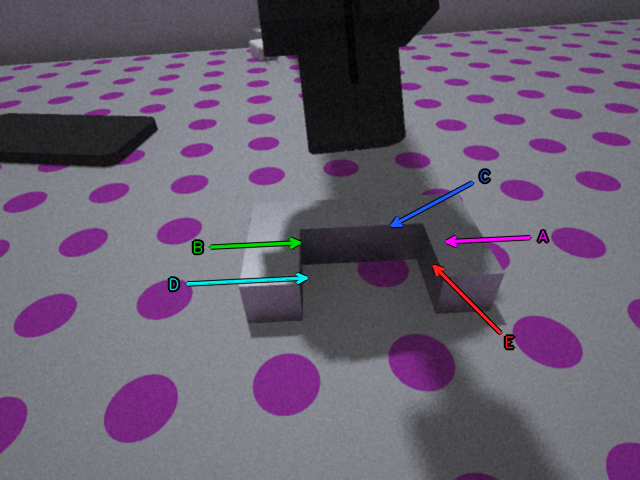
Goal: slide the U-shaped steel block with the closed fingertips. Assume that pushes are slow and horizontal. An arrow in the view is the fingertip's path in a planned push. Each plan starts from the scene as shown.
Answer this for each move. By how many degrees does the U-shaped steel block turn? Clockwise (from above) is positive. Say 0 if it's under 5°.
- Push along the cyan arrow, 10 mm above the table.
-8
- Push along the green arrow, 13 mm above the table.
0
